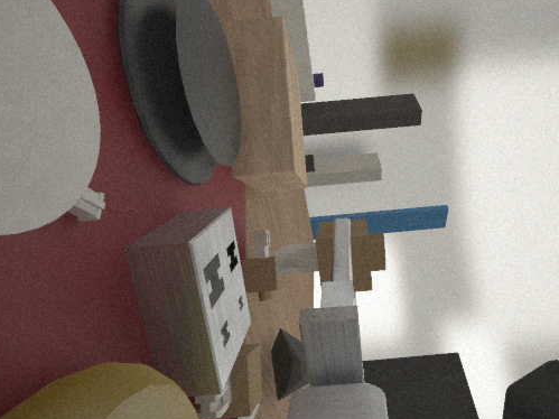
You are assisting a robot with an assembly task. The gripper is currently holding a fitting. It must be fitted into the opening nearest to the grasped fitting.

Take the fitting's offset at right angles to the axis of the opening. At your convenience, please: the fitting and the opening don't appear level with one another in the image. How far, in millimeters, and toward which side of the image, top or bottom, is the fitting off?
Toward the bottom, 4.7 mm

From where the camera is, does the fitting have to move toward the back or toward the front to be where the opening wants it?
front

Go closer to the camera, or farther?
Closer.

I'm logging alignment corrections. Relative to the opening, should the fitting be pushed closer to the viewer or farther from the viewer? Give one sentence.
It should be pushed closer to the viewer.
